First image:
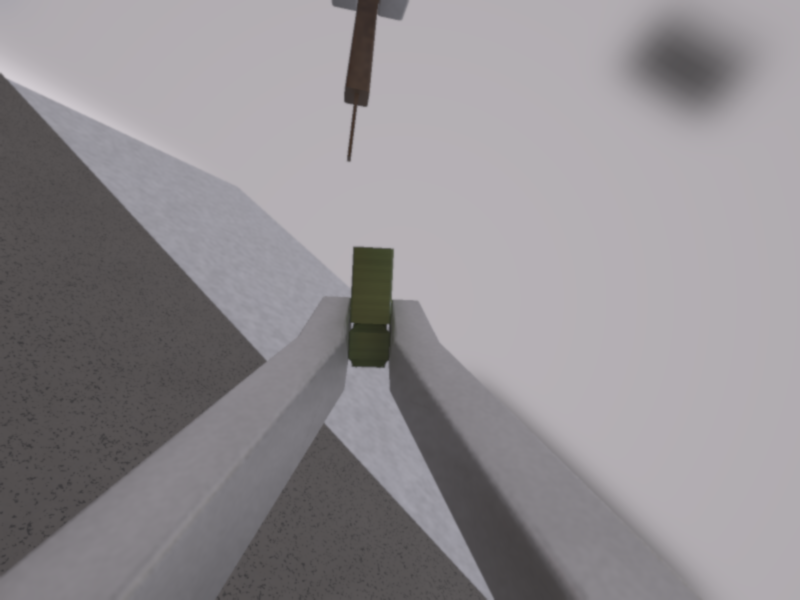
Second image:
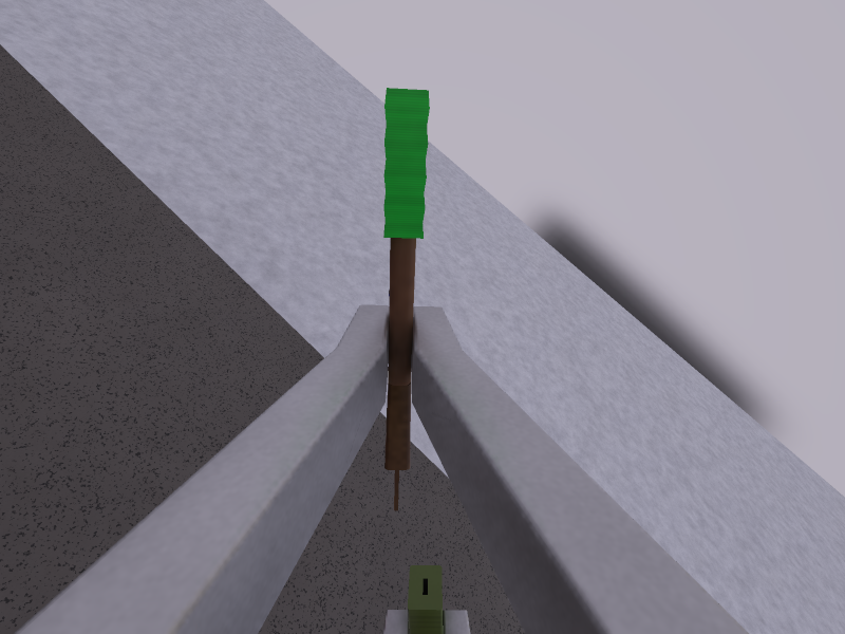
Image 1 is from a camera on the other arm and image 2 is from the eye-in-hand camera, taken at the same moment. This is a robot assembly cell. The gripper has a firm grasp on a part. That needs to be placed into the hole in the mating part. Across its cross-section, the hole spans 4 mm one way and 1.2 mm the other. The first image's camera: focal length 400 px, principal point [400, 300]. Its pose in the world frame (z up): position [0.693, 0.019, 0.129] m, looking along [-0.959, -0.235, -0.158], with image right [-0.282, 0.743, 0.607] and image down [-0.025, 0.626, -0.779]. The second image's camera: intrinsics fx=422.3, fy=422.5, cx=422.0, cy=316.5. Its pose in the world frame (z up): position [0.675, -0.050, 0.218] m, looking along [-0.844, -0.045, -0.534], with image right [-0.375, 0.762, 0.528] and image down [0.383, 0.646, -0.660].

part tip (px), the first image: [348, 159]
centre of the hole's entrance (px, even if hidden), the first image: [373, 250]
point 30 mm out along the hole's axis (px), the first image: [380, 109]
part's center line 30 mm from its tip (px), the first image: [364, 28]
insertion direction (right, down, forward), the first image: [-0.05, 1.00, -0.01]
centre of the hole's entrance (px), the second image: [425, 586]
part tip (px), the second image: [396, 504]
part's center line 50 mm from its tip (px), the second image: [401, 309]
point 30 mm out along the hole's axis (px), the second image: [421, 494]
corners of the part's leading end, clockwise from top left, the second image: [394, 498], [397, 498], [398, 511], [394, 511]
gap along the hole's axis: 21.0 mm
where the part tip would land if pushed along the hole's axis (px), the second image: [400, 565]
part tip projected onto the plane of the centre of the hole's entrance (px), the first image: [344, 252]

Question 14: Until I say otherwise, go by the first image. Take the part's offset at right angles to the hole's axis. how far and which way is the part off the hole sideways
6.3 mm left

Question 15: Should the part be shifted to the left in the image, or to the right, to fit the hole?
It should be shifted to the right.

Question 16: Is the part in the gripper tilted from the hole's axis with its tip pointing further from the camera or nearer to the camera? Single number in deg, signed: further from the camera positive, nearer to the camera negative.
0.0

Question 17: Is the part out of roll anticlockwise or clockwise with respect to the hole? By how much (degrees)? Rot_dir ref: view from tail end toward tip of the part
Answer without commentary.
anticlockwise, 5.1°

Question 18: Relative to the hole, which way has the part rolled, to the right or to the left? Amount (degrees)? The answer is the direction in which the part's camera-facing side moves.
right, 5.1°

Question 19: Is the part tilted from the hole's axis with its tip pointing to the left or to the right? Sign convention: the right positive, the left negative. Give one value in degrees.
-4.2

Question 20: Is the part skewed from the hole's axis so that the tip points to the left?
yes

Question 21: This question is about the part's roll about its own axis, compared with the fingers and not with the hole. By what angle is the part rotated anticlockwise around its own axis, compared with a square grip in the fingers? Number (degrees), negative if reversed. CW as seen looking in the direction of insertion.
1.6

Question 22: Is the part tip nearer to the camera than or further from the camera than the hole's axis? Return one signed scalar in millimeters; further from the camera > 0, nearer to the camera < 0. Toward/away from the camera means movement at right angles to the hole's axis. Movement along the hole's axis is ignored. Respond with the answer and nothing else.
5.8

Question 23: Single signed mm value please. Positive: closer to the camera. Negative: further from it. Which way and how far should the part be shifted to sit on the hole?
5.8
